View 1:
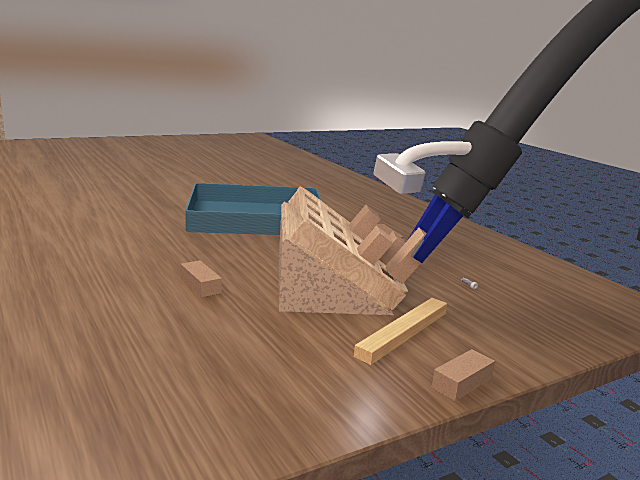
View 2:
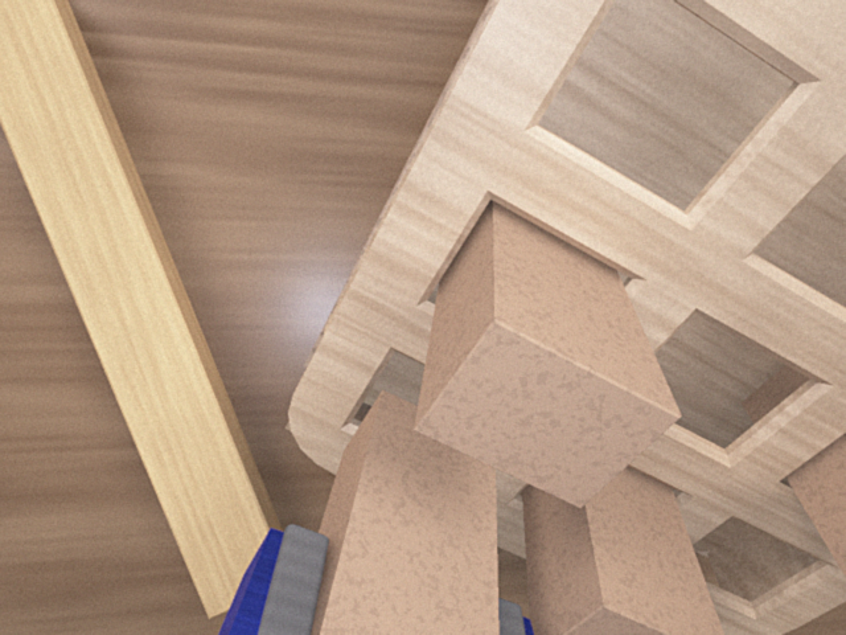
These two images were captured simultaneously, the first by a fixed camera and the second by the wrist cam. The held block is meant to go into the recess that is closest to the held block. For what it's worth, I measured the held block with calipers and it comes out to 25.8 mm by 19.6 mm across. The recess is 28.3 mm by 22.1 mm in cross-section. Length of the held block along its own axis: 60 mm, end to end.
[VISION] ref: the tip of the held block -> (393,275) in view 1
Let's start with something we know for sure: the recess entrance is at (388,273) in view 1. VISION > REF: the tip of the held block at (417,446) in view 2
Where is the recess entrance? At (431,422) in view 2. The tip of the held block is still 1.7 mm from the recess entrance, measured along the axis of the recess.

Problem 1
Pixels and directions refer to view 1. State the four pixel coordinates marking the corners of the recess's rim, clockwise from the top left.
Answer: (379,263), (393,273), (398,283), (383,272)
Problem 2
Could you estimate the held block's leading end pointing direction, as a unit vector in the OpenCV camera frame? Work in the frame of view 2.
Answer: [0.10, -0.51, 0.85]
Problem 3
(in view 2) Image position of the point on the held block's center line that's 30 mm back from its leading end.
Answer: (398,577)
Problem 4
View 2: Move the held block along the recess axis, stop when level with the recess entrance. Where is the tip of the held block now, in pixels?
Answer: (418,440)
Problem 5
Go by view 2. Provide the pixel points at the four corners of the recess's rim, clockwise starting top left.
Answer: (394,355), (519,416), (463,480), (348,427)
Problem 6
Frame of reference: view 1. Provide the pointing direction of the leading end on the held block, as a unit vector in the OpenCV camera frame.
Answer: [-0.62, 0.75, 0.24]
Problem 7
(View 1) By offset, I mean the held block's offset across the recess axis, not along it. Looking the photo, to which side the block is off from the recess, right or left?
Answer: Right
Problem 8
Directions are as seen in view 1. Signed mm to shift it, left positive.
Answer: 5.4 mm
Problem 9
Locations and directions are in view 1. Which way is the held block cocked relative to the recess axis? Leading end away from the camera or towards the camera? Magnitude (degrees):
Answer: 0 deg
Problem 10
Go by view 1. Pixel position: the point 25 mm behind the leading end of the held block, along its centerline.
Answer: (407,258)
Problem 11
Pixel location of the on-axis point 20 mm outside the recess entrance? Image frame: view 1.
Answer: (400,260)
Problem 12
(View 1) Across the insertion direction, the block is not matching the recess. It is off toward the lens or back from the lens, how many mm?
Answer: Back from the lens, 2.5 mm.
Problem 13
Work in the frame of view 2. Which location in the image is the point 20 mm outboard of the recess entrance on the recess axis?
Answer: (421,499)
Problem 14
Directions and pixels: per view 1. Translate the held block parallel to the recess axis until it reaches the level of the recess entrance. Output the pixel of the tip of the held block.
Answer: (392,276)
